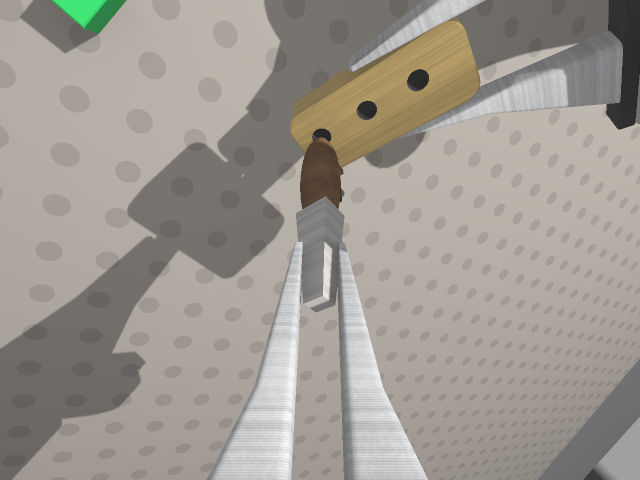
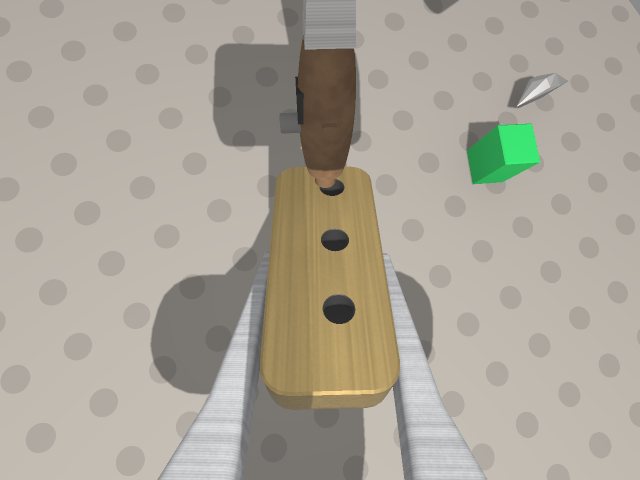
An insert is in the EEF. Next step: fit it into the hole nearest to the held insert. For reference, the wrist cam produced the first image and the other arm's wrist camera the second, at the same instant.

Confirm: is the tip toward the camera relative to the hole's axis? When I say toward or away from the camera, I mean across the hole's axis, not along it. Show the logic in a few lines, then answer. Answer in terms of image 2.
Image 2: tip at x=325, y=181, hole at x=331, y=187
Image 1: tip at x=320, y=144, hole at x=321, y=137
Let g be the gap along the axis, d the offset away from image 2's camera, and s the offset to the right in image 2
s ≈ -2.4 mm
In image 2 it looks 2.0 mm out along the axis: 0.72 g + 0.69 d + 0.01 s = 2.0
In image 1 it looks -0.4 mm across the axis (right is positive): -0.86 d - 0.51 s = -0.4
Solving: g = 1.0 mm, d = 1.9 mm
Final answer: no
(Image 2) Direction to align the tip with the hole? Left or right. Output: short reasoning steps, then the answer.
Tip at x=325, y=181, hole at x=331, y=187
Gap along the axis ≈ 1.0 mm
Pushed straight in, it lands at x=325, y=183
Its miss has a component of 6.9 px left
Scale that way ≈ 2.87 px/mm
Offset = 6.9 / 2.87 = 2.4 mm
Final answer: right
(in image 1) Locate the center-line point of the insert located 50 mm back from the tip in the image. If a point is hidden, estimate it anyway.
x=320, y=221
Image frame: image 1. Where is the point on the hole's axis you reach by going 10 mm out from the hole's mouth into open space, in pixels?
x=321, y=149
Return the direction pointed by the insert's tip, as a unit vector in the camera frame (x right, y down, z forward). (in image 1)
[0.00, -0.73, 0.68]
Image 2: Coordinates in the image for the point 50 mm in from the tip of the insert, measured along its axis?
x=328, y=20
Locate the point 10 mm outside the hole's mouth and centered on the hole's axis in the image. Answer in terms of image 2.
x=332, y=164
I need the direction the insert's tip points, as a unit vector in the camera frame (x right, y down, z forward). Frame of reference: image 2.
[-0.01, 0.61, 0.79]
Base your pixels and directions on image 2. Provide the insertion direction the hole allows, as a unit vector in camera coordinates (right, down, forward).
[-0.01, 0.61, 0.79]
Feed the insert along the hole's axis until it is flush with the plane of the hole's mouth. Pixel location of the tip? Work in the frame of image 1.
x=320, y=143
